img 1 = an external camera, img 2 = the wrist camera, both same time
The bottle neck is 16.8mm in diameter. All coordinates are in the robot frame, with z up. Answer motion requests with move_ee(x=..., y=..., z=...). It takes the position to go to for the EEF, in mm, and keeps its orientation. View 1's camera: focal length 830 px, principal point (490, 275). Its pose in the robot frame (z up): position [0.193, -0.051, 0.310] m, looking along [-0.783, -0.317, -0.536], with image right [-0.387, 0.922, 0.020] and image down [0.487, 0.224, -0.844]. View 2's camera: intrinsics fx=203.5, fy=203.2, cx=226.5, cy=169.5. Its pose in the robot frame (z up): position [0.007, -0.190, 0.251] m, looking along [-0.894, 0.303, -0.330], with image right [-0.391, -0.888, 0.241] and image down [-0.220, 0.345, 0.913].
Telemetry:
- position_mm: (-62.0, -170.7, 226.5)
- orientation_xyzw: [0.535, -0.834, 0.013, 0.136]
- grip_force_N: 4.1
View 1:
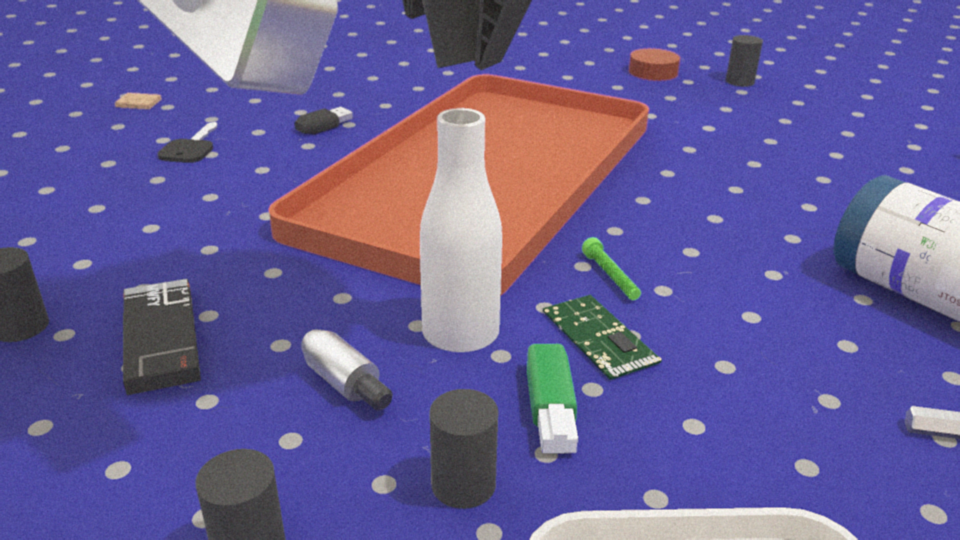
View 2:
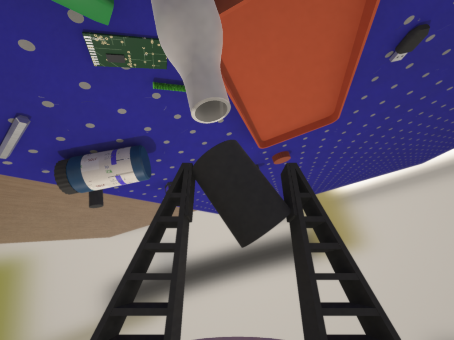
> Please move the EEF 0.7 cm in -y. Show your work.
Now at (-62.0, -170.7, 226.5)
Move by (0.0, -7.0, 0.0)
x: -62.0 + 0.0 = -62.0
y: -170.7 - 7.0 = -177.7
z: 226.5 + 0.0 = 226.5
=> move_ee(x=-62.0, y=-177.7, z=226.5)
